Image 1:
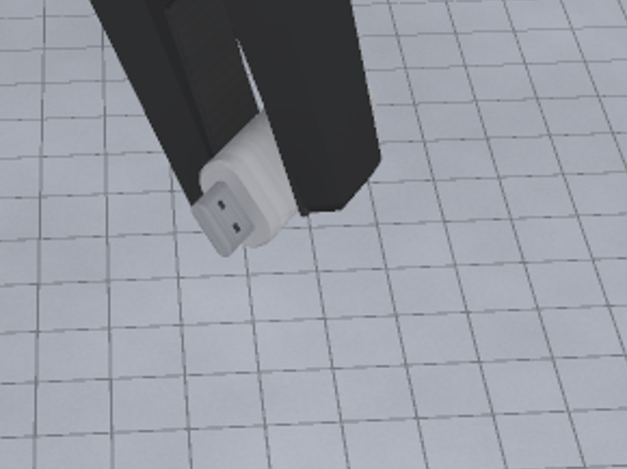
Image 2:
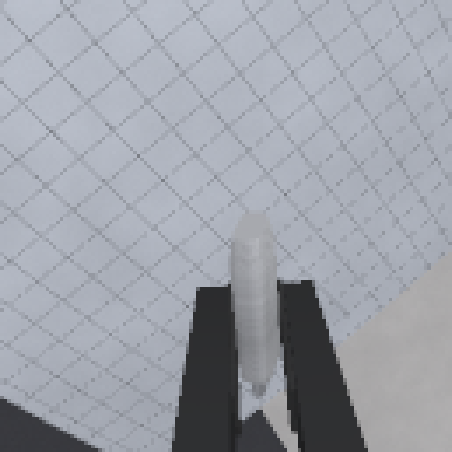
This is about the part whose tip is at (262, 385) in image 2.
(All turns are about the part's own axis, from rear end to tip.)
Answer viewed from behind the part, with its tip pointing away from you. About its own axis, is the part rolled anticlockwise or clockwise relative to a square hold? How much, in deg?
clockwise, 18°
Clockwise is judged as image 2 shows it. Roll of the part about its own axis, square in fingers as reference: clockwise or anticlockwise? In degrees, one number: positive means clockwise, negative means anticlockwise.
18
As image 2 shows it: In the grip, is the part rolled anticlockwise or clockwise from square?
clockwise
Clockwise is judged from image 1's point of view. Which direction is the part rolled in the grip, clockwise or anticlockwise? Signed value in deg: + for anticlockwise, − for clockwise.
18
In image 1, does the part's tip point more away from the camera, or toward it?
toward
